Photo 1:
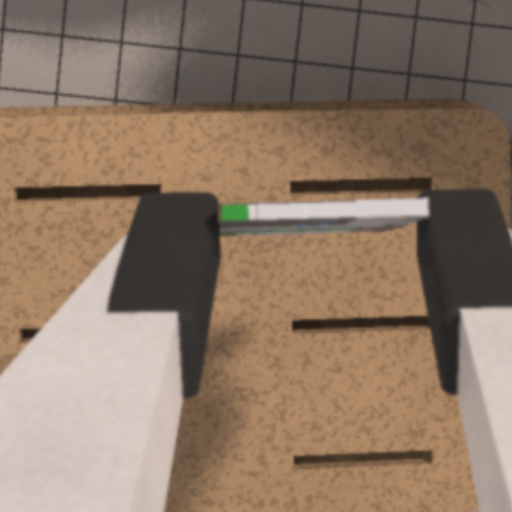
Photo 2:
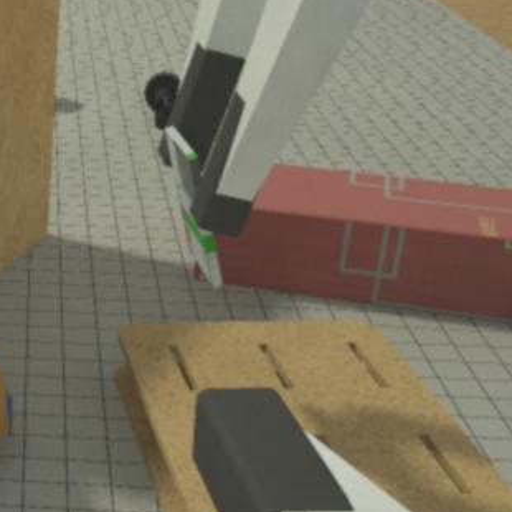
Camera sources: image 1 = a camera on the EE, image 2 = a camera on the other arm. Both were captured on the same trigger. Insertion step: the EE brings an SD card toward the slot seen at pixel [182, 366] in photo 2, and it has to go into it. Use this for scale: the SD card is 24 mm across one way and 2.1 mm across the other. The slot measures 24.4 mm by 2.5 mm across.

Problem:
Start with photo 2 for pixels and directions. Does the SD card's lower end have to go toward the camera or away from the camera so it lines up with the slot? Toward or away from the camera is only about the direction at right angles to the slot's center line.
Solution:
away

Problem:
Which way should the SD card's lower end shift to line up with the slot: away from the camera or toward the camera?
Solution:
away

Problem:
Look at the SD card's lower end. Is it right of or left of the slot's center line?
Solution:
right

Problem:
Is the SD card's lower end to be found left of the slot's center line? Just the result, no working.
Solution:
no

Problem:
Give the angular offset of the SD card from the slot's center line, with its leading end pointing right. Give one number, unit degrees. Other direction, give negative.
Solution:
15.3

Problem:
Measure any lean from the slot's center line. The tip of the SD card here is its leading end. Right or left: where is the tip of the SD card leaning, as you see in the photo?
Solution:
right
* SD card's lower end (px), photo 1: (305, 226)
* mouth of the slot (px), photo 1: (361, 186)
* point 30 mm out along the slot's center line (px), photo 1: (383, 223)
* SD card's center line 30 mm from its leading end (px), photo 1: (324, 211)
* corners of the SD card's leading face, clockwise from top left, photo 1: (219, 221), (388, 216), (389, 231), (220, 236)
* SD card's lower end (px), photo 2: (205, 266)
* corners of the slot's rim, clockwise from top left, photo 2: (167, 344), (176, 344), (199, 390), (189, 390)
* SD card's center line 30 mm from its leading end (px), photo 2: (182, 150)
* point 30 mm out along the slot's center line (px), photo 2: (194, 260)
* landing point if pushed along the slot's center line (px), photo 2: (191, 389)
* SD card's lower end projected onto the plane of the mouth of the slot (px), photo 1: (293, 184)

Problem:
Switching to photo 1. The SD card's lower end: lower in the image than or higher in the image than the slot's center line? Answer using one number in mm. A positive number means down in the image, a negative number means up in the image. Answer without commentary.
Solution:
0
